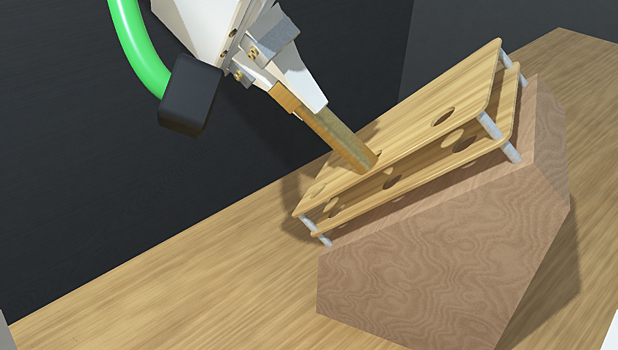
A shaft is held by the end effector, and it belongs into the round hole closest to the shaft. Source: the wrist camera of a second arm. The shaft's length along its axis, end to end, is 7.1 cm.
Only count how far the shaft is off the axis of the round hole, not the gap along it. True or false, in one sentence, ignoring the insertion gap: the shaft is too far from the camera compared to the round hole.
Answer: False, it is not too far from the camera.

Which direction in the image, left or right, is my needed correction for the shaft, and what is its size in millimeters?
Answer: Right, 4.3 mm

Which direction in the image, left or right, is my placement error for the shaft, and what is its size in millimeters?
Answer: Left, 4.3 mm

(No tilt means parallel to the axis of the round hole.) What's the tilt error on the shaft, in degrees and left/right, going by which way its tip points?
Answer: 3° right
